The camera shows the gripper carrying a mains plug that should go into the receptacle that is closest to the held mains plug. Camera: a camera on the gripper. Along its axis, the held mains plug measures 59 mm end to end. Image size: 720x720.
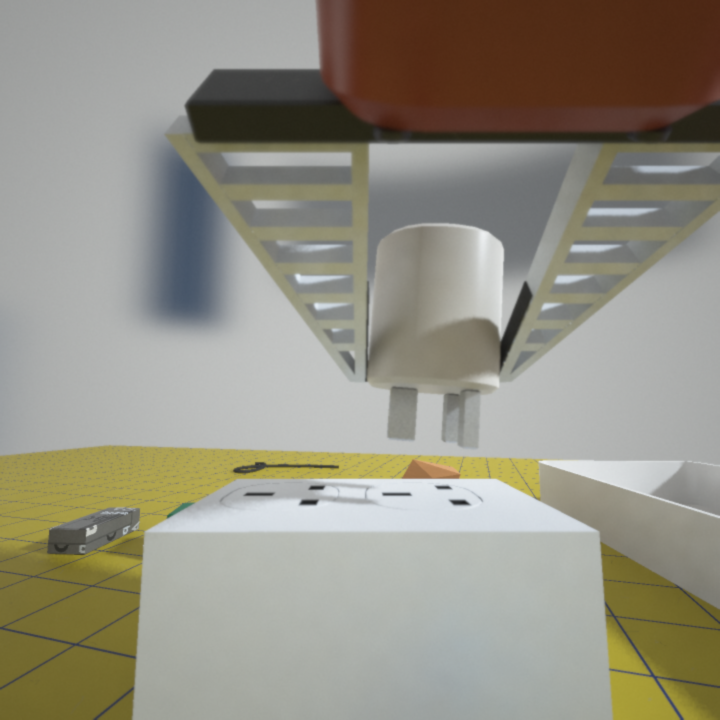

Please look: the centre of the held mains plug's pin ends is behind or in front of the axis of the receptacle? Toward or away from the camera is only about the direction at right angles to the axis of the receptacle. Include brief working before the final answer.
Bottom at (425, 442), receptacle at (420, 494)
Gap along the axis ≈ 16.8 mm
Pushed straight in, it lands at (426, 500)
Its miss has a component of 6.2 px toward the viewer
Scale that way ≈ 0.72 px/mm
Offset = 6.2 / 0.72 = 8.6 mm
Answer: in front

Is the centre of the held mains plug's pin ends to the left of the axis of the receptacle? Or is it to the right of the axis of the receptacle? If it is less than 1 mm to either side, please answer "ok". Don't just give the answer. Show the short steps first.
Bottom at (425, 442), receptacle at (420, 494)
Gap along the axis ≈ 16.8 mm
Pushed straight in, it lands at (426, 500)
Its miss has a component of 6.0 px to the right
Scale that way ≈ 3.34 px/mm
Offset = 6.0 / 3.34 = 1.8 mm
Answer: right

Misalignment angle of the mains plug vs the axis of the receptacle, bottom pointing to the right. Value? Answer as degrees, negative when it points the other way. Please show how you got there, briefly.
Bottom at (425, 442)
50 mm back along its center line: (435, 280)
If it were straight, that would be at (422, 279)
The difference has a component of 12.9 px to the right
At about 3.24 px/mm, that's 12.9 / 3.24 = 4.0 mm
Its top leans asin(4.0 / 50) = 5° that way, so its bottom points to the left
Answer: -5

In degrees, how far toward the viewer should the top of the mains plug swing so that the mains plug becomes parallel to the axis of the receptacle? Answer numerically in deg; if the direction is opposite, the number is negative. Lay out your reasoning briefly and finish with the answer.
Bottom at (425, 442)
50 mm back along its center line: (435, 280)
If it were straight, that would be at (422, 279)
The difference has a component of 1.1 px away from the viewer
At about 1.02 px/mm, that's 1.1 / 1.02 = 1.1 mm
Its top leans asin(1.1 / 50) = 1° that way, so its bottom points toward the viewer
Answer: +1

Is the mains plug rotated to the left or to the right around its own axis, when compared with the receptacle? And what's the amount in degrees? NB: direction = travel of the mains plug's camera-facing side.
0°

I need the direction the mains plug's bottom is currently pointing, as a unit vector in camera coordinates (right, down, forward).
[-0.08, 0.99, -0.13]

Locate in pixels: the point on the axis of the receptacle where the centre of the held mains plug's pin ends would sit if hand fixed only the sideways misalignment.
(419, 440)
